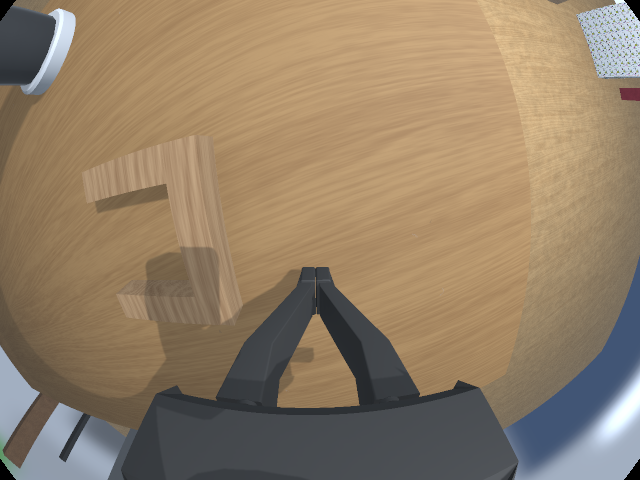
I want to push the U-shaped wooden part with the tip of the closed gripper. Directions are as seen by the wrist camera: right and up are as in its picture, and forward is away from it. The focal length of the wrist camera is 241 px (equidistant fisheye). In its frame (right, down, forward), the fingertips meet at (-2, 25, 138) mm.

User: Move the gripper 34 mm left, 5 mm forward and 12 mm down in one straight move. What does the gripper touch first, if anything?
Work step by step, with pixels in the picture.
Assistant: Path of the gripper's tip: (315, 283) to (261, 299)
Height above the table: 16 mm to 15 mm
Nothing is in the way.
Answer: Nothing
